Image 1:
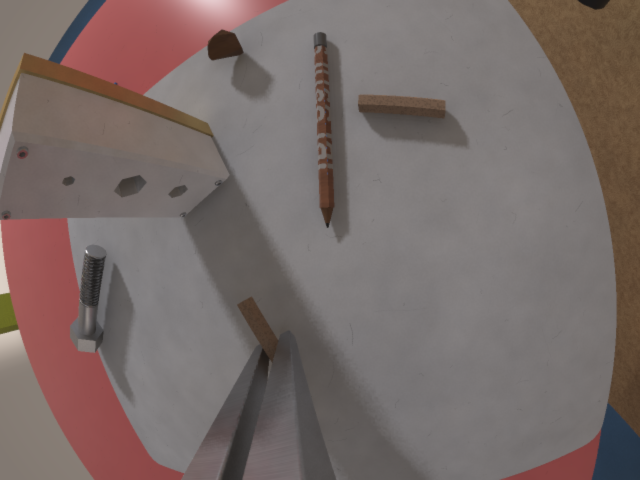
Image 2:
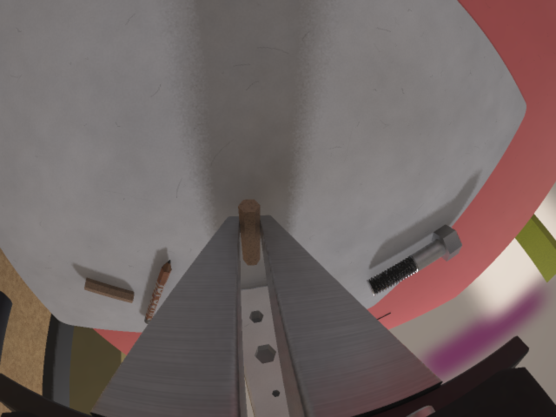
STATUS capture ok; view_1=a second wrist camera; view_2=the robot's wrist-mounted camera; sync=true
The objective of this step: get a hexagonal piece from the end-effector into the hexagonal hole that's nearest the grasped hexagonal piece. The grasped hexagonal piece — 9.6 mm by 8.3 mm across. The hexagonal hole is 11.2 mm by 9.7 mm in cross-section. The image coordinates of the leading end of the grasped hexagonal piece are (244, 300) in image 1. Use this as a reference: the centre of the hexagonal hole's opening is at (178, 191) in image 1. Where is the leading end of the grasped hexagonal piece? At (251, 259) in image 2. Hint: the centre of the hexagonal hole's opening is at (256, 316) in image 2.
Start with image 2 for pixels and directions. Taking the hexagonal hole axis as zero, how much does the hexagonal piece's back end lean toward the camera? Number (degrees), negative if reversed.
0

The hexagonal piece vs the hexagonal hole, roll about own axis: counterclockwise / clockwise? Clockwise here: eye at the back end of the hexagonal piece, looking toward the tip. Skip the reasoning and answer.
clockwise

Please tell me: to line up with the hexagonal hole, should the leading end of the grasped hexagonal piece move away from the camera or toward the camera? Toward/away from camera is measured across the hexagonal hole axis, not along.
toward

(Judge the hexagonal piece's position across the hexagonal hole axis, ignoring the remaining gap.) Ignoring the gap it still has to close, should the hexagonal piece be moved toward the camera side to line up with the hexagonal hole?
Yes
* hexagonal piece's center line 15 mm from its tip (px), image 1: (260, 327)
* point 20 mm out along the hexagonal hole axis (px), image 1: (192, 225)
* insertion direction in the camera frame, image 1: [-0.50, -0.86, 0.10]
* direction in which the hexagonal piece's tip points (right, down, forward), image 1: [-0.51, -0.85, 0.09]
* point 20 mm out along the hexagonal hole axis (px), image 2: (256, 306)
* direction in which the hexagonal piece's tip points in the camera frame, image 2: [-0.05, 0.74, 0.67]
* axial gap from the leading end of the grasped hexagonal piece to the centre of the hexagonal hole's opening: 63 mm
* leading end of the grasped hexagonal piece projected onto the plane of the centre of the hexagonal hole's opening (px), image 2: (253, 305)
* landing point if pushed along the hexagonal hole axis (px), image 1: (191, 192)

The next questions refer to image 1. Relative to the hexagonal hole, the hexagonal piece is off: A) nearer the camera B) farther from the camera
B

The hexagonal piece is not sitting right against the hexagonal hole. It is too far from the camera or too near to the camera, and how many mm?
Too far from the camera, by 8 mm.

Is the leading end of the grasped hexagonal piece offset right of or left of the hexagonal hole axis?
right

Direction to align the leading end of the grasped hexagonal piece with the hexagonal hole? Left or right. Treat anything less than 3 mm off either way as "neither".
left
